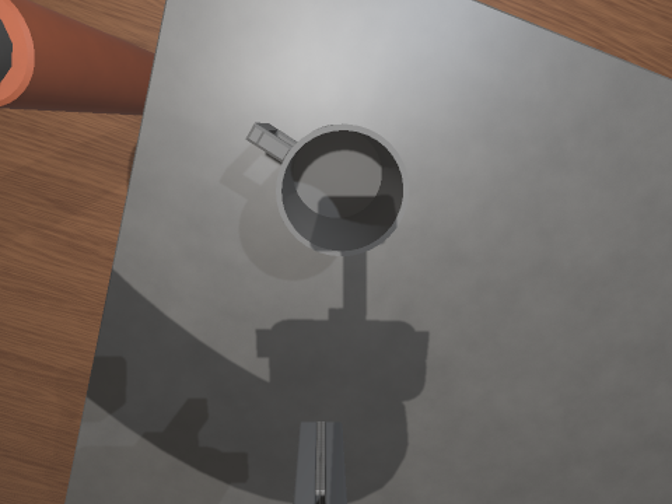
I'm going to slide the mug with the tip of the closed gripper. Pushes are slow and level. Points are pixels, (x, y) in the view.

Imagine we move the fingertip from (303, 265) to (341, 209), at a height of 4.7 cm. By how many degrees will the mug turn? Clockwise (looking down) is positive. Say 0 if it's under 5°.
-24

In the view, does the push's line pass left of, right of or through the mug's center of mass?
Right of it

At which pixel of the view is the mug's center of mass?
(332, 176)

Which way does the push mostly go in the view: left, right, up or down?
up
